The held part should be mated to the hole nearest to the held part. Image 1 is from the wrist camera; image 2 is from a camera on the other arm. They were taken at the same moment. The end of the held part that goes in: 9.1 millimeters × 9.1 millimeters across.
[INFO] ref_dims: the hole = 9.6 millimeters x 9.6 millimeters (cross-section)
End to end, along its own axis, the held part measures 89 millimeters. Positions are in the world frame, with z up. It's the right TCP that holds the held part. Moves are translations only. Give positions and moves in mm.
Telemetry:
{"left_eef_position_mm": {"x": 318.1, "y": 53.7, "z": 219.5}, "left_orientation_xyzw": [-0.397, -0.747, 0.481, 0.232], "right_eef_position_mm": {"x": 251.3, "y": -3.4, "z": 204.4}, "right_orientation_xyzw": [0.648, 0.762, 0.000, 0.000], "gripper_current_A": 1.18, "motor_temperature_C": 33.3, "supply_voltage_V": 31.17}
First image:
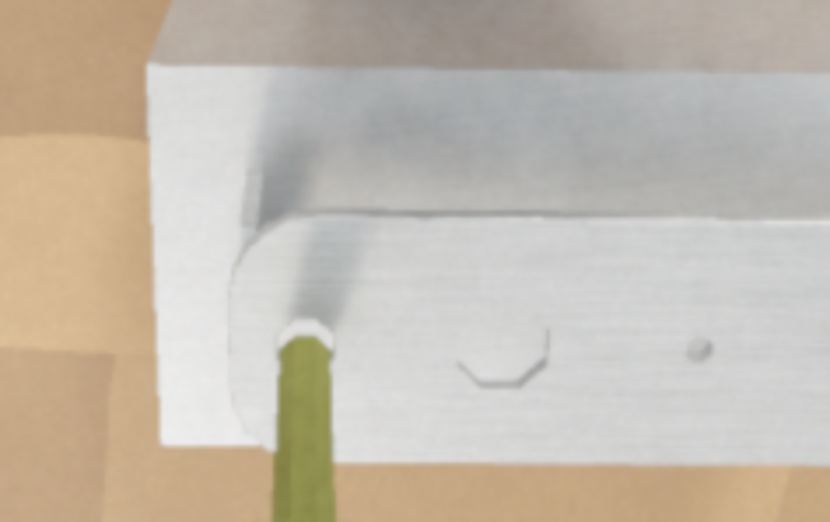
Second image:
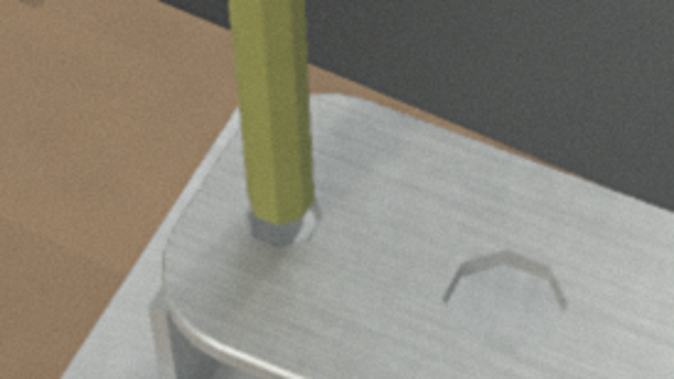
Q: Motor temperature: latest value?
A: 33.3 C

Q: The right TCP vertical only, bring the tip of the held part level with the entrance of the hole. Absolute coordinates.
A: {"x": 251.3, "y": -3.4, "z": 200.0}

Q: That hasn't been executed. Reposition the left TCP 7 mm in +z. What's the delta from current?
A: {"x": 0.0, "y": 0.0, "z": 7.0}
